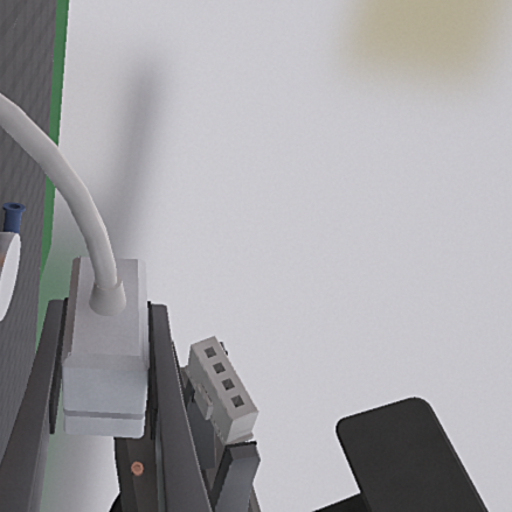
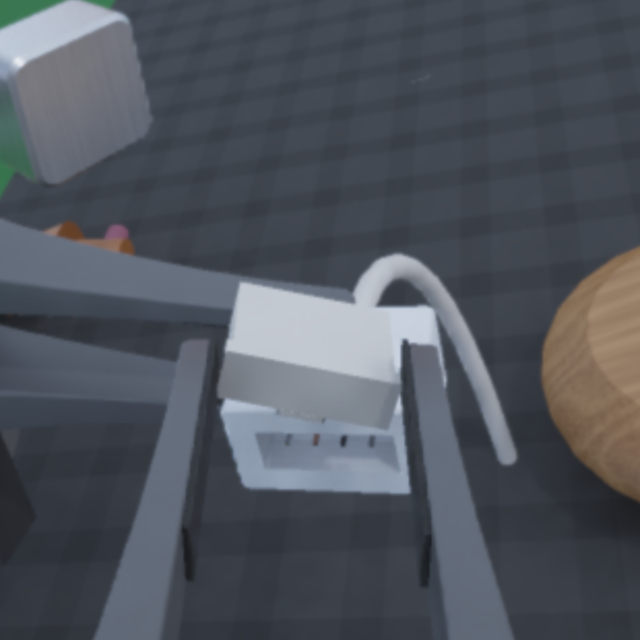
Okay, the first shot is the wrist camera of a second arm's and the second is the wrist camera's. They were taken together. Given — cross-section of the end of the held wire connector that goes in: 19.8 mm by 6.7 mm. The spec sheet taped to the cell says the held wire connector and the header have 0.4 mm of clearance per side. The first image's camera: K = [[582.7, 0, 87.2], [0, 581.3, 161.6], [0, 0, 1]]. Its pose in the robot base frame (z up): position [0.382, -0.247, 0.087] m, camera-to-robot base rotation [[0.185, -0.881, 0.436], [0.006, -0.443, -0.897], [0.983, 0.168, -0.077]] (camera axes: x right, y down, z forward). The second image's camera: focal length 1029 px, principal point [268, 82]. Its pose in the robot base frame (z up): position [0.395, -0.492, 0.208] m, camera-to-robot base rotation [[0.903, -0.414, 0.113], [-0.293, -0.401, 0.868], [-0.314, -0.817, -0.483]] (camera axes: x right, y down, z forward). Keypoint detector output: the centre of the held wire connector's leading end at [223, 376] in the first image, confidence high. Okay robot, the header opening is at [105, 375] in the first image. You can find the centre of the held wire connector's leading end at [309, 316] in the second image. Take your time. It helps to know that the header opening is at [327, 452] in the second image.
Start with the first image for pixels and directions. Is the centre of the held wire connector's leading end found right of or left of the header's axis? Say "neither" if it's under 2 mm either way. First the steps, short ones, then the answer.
Leading end at [223, 376], header at [105, 375]
Gap along the axis ≈ 2.0 mm
Pushed straight in, it lands at [224, 370]
Its miss has a component of 117.8 px right
Scale that way ≈ 4.47 px/mm
Offset = 117.8 / 4.47 = 26.4 mm
Final answer: right

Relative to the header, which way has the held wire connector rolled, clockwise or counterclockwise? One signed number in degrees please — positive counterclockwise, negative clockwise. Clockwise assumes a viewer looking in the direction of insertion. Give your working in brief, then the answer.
Across its leading end, its midline runs from [210, 381] to [236, 370]
Matched to the header, that would run from [208, 375] to [238, 376]
So it's rolled about 23° clockwise
Final answer: -23

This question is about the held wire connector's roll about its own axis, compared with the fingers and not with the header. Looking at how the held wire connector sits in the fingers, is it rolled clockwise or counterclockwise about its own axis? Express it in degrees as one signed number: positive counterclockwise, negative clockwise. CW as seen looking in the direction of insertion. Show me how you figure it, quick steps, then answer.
Across its leading end, its midline runs from [210, 381] to [236, 370]
Square in the fingers, that would run from [209, 378] to [237, 373]
So it's rolled about 13° clockwise
Final answer: -13

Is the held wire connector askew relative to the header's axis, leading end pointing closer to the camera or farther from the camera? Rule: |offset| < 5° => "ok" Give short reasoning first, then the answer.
Leading end at [223, 376]
10 mm back along its center line: [218, 394]
If it were straight, that would be at [218, 401]
The difference has a component of 6.8 px farther from the camera
At about 3.62 px/mm, that's 6.8 / 3.62 = 1.9 mm
Its back end leans asin(1.9 / 10) = 11° that way, so its leading end points closer to the camera
Final answer: closer

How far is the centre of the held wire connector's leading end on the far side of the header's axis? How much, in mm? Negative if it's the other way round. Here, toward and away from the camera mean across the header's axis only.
6.9

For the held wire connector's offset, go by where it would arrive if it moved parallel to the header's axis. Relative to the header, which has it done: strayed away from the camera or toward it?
away
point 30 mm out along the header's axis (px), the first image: [103, 448]
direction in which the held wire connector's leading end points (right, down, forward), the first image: [-0.05, -0.71, -0.70]
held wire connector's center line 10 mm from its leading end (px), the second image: [308, 366]
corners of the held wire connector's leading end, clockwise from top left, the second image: [240, 280], [389, 310], [376, 350], [230, 321]
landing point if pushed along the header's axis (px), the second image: [312, 305]
